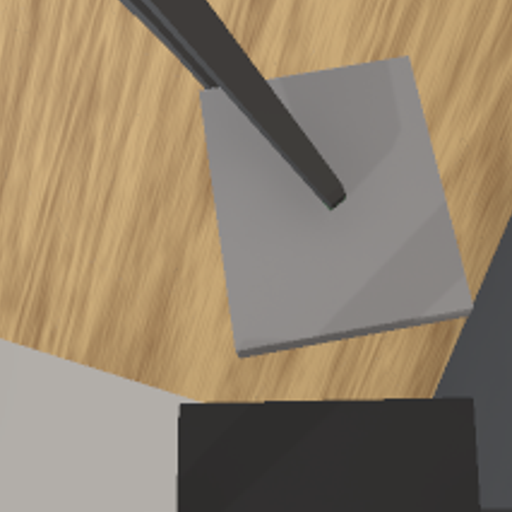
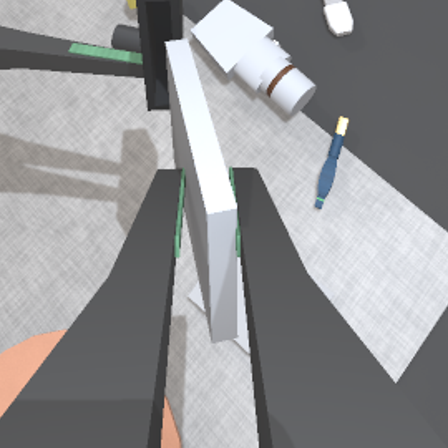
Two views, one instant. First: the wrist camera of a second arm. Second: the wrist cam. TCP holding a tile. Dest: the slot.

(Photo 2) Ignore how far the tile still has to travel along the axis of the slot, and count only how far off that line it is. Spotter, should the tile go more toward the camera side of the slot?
Yes
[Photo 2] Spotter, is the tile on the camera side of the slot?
No
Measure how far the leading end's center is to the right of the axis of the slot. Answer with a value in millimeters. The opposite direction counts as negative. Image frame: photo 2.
+6.0
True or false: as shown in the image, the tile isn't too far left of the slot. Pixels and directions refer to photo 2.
True
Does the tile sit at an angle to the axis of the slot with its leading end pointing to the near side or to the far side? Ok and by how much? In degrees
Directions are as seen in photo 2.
10° to the far side
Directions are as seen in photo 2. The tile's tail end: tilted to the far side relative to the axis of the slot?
no
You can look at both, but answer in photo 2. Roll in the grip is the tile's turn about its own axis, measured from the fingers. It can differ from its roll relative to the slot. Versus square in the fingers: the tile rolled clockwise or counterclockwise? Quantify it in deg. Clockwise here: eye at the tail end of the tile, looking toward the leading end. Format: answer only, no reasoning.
1° counterclockwise
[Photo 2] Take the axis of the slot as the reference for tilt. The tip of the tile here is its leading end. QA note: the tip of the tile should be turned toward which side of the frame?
Right
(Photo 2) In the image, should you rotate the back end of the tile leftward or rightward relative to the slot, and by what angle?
Leftward, 9°
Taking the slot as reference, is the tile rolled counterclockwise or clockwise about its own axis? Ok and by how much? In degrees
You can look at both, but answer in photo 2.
0°
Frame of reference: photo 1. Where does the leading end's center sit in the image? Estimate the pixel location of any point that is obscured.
(355, 333)
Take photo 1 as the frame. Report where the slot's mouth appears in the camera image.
(326, 400)
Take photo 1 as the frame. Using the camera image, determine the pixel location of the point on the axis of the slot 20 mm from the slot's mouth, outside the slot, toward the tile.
(324, 299)
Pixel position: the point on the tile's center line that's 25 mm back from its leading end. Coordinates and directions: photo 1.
(333, 223)
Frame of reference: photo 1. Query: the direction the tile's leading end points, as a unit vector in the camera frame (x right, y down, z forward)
[0.18, 0.89, -0.41]
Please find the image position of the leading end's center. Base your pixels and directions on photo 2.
(180, 102)
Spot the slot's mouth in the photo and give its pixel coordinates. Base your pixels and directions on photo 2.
(162, 57)
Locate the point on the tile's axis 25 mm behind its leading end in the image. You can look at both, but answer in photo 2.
(194, 161)
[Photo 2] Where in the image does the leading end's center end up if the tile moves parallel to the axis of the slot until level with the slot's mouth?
(179, 69)
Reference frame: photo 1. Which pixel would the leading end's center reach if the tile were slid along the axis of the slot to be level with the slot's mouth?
(357, 400)
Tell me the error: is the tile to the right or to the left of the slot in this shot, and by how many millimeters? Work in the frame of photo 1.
To the right, 6.3 millimeters
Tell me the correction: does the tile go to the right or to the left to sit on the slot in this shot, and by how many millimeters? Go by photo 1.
To the left, 6.3 millimeters
